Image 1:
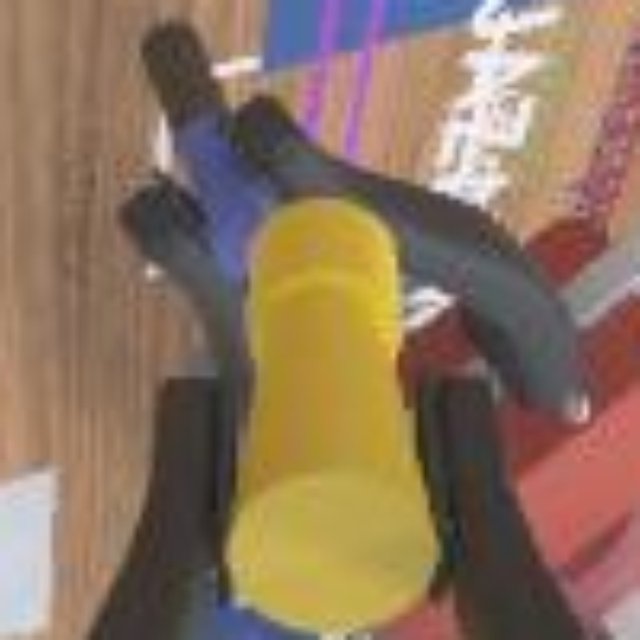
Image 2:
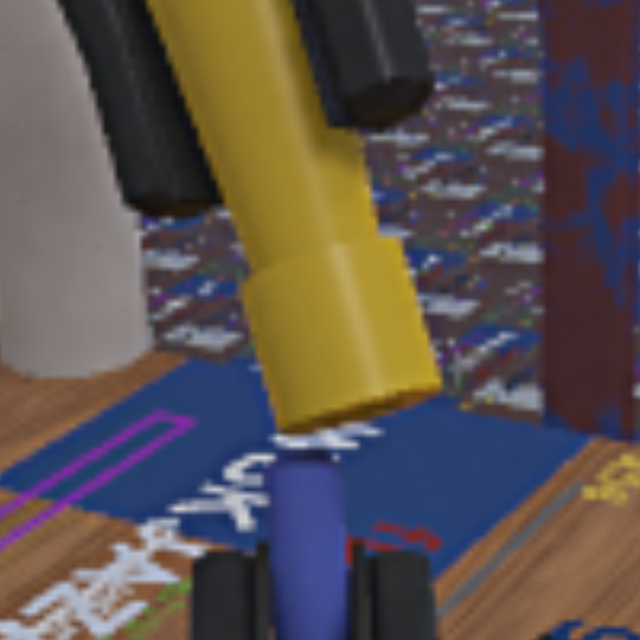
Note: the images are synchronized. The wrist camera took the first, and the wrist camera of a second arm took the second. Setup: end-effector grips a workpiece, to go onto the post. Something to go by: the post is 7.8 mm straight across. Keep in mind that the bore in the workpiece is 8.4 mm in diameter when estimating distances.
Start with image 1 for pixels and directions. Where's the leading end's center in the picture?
[322, 260]
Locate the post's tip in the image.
[250, 254]
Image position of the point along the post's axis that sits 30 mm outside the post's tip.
[297, 378]
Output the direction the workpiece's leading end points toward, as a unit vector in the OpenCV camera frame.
[-0.02, -0.53, 0.85]
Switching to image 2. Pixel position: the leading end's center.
[361, 413]
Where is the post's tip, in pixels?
[299, 449]
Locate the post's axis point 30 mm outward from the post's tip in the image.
[279, 159]
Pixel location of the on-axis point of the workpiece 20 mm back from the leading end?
[306, 222]
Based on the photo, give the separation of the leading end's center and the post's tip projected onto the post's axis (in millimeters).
3
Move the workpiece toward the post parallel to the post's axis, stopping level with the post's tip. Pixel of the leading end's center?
[363, 441]
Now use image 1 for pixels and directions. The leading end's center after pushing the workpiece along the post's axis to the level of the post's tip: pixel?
[317, 250]
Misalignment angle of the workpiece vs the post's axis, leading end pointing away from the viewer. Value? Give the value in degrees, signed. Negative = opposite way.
-3
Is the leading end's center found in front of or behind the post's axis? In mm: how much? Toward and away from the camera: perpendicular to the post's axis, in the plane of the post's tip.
3 mm behind
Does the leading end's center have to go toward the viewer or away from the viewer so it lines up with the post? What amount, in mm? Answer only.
3 mm toward
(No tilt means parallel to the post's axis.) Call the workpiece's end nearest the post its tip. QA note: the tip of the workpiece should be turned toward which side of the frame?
Left
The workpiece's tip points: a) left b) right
b
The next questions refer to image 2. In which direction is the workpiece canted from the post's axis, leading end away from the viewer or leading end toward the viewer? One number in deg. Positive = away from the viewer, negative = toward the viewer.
0
